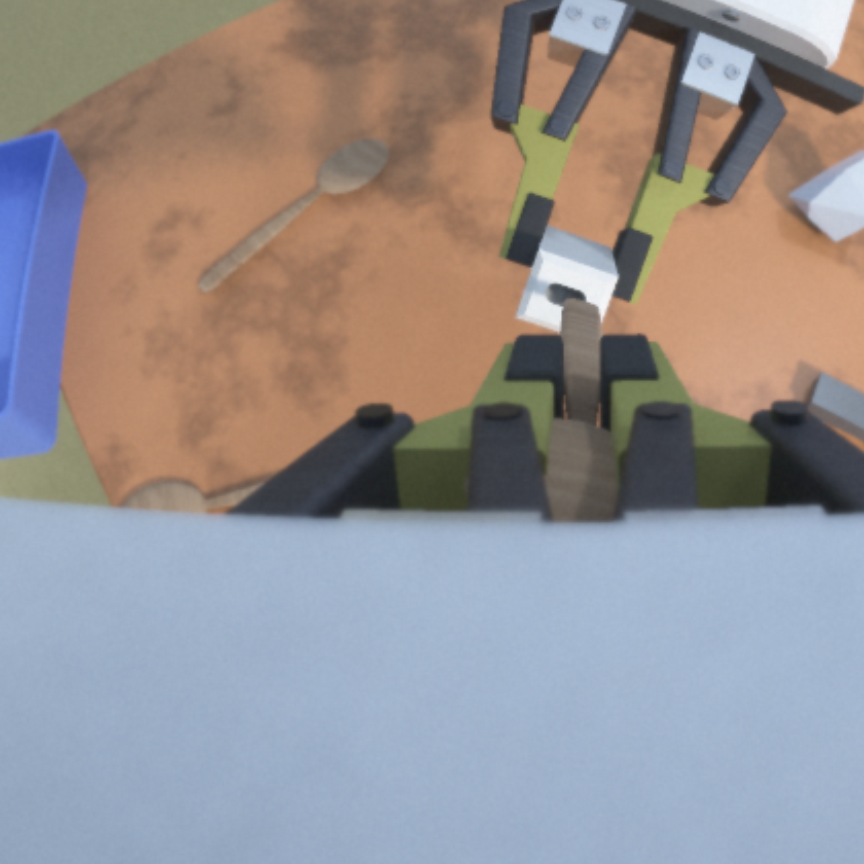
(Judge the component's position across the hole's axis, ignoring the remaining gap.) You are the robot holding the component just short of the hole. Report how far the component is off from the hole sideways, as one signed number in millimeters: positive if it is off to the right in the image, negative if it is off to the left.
+3.8 mm

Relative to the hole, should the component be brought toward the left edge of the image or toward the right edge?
It should be brought toward the left edge.

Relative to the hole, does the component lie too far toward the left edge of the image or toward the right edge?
It lies too far toward the right edge.

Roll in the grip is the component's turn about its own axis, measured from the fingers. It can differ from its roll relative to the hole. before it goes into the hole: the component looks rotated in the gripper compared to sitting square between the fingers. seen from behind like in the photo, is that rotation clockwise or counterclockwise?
clockwise
